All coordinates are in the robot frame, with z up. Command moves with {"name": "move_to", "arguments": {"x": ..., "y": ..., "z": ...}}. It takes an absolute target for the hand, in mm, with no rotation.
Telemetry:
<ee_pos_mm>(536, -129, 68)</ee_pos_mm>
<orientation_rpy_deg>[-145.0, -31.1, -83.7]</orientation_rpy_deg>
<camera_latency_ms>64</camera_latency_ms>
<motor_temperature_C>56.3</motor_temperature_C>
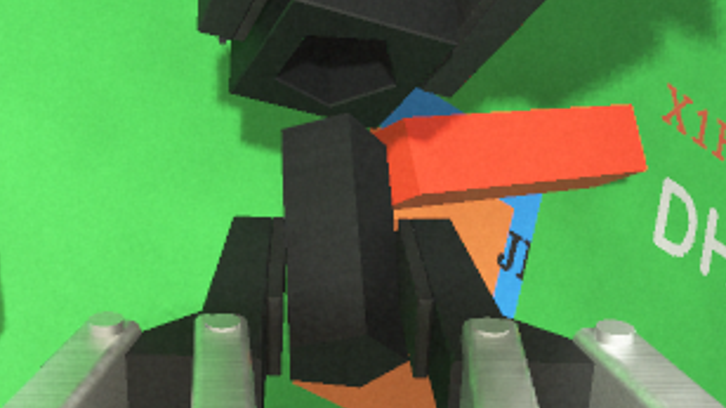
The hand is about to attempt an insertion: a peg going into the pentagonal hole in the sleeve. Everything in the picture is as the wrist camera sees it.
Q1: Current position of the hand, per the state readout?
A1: (536, -129, 68)
